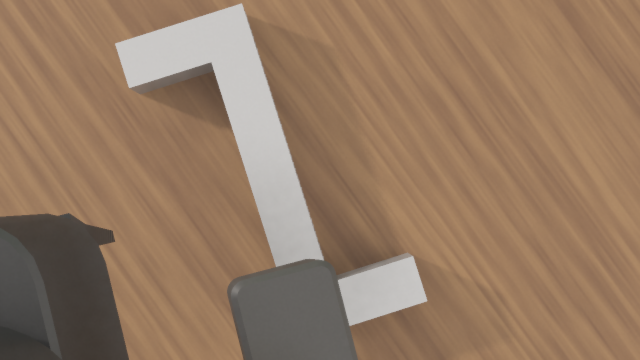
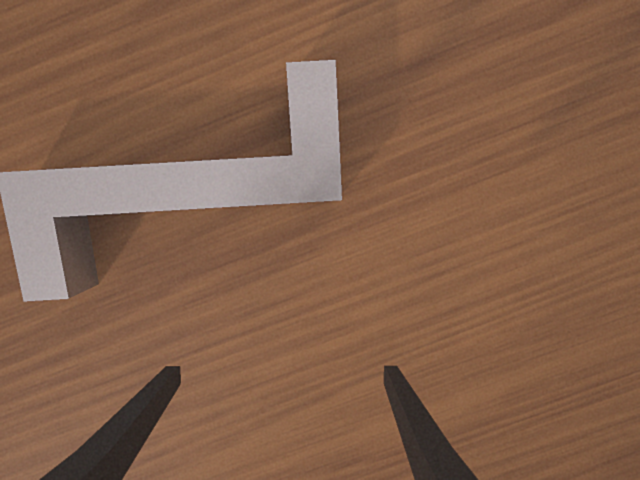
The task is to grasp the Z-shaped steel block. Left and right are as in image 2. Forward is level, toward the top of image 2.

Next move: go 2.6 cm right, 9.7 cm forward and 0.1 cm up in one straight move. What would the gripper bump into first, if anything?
Nothing
